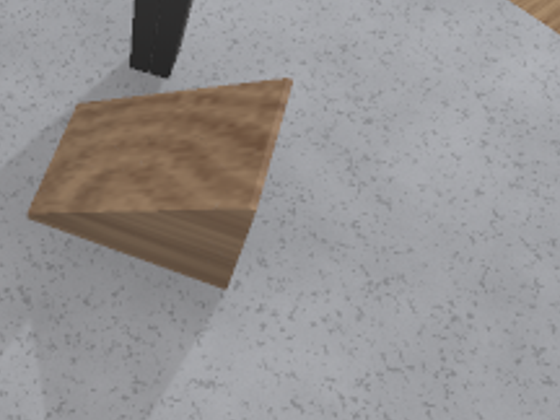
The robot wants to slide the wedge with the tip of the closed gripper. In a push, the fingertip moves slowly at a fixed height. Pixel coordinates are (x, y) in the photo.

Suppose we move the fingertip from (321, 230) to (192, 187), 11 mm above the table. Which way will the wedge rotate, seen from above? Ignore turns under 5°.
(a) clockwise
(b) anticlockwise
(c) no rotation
c
